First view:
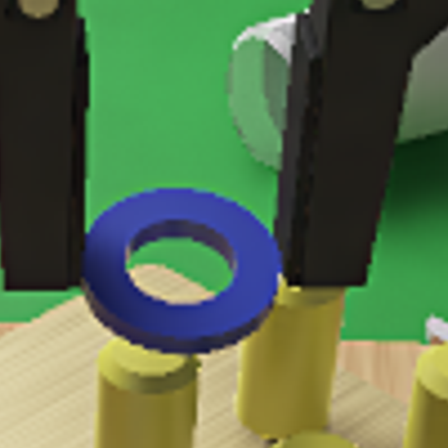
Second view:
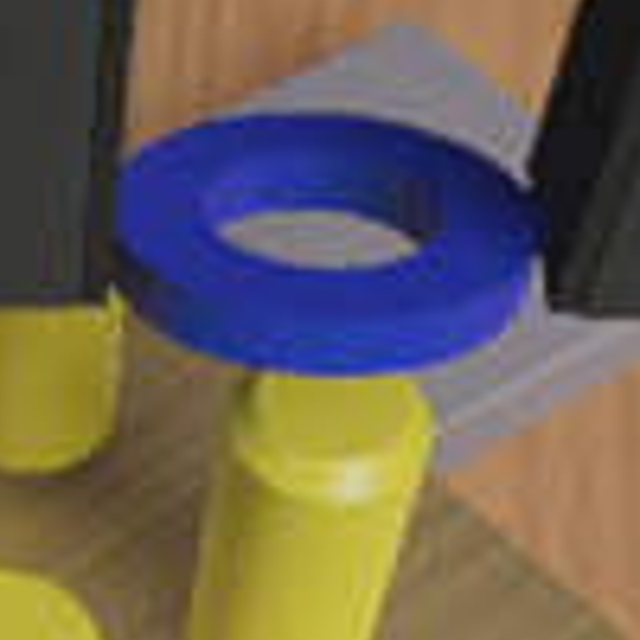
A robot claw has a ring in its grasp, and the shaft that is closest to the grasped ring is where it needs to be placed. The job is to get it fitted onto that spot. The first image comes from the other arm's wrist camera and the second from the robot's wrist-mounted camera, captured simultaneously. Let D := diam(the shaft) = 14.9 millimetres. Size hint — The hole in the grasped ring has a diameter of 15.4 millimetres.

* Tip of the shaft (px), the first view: (149, 351)
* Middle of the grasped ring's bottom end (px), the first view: (177, 279)
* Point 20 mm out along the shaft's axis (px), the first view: (156, 235)
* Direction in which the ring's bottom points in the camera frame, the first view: [0.06, 0.61, 0.79]
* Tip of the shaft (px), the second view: (332, 401)
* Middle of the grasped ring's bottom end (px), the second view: (313, 266)
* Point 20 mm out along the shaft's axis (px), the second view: (387, 180)
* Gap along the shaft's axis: 12.6 mm
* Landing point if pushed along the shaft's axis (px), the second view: (285, 400)
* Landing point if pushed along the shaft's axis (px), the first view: (173, 351)

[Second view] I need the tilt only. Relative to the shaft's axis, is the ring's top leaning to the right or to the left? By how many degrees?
Left, 4°

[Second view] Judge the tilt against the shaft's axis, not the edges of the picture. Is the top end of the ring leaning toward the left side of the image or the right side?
Left side

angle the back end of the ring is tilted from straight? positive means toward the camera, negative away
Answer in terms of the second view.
-15°

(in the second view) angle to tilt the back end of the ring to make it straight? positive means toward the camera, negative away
+15°
